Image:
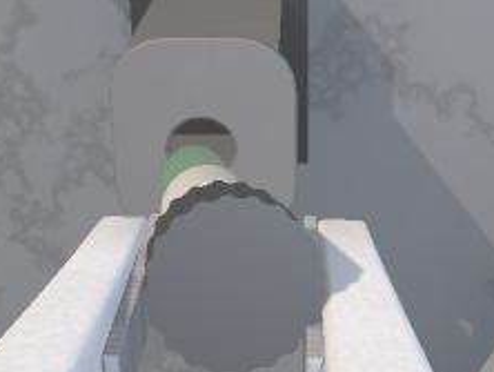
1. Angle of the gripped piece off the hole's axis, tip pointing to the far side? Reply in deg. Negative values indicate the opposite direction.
+19

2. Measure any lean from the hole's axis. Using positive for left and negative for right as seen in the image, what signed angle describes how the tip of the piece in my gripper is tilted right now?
3°

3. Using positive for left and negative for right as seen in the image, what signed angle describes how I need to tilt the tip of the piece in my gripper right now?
-3°

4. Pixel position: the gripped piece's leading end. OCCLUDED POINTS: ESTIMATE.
(194, 177)

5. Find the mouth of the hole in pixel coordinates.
(201, 151)

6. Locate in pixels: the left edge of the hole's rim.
(168, 143)

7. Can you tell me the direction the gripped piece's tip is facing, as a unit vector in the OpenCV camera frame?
[-0.13, -0.05, 0.99]

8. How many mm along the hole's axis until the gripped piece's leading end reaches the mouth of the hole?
11.6 mm

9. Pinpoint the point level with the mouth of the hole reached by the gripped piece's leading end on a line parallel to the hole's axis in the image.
(200, 153)

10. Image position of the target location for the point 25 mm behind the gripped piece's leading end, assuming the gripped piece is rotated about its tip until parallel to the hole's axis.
(179, 238)
